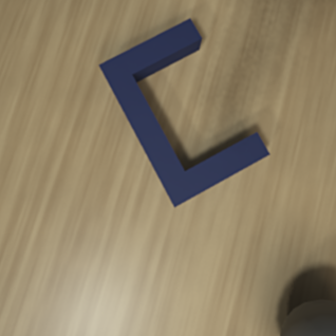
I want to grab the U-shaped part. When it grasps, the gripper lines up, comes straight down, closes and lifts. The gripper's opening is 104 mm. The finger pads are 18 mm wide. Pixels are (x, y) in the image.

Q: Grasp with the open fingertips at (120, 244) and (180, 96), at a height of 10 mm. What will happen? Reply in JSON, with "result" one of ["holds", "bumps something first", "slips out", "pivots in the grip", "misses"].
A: {"result": "holds"}
